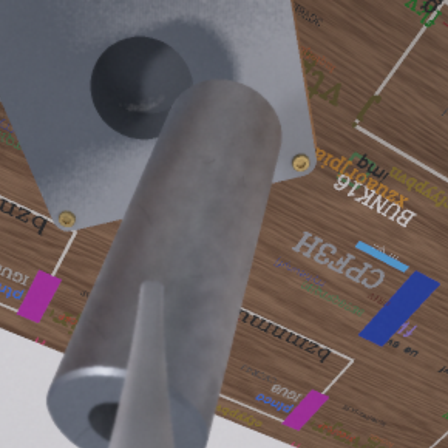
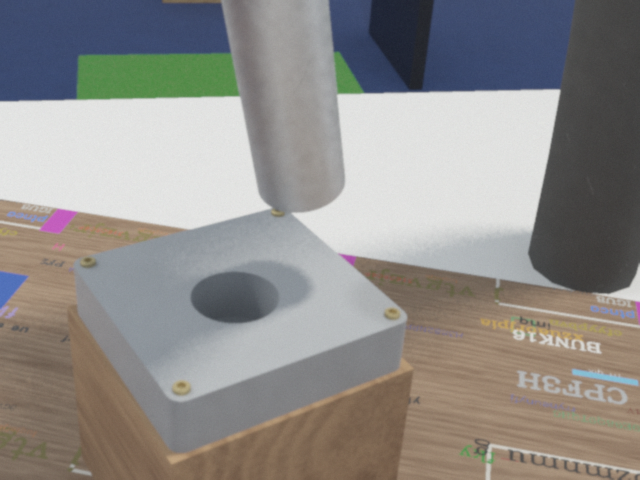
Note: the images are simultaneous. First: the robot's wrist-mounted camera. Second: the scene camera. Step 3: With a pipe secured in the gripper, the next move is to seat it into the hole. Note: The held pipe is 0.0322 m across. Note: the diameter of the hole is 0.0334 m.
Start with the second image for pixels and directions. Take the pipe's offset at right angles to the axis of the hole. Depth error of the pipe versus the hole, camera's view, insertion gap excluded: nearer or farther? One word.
farther
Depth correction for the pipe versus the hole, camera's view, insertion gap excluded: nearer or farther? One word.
nearer
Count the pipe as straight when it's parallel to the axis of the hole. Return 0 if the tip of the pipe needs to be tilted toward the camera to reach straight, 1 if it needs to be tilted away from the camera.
0
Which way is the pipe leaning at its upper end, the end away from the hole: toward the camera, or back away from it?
Toward the camera
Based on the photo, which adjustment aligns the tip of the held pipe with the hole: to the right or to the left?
left
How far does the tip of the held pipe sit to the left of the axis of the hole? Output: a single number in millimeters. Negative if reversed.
-23
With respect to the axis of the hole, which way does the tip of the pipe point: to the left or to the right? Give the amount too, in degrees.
9° right
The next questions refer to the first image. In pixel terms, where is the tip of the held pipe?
(224, 134)
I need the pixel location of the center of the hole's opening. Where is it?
(142, 90)
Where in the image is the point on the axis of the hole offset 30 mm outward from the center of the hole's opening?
(137, 128)
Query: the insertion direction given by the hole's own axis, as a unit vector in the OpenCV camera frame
[-0.01, -0.65, 0.76]
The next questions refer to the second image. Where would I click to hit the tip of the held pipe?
(301, 182)
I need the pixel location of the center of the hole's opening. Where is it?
(235, 296)
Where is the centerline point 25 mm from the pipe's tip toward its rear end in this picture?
(293, 127)
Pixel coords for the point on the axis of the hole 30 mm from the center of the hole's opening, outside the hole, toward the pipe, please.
(236, 228)
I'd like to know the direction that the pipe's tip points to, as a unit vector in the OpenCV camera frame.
[0.09, 0.71, 0.70]
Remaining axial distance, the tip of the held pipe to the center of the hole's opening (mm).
44 mm
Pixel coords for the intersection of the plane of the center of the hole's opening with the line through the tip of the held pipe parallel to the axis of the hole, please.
(295, 282)
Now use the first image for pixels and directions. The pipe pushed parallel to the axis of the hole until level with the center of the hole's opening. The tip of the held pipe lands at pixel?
(219, 77)
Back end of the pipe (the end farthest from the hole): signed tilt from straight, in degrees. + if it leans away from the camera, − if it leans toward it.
10°
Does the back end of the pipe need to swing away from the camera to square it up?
No
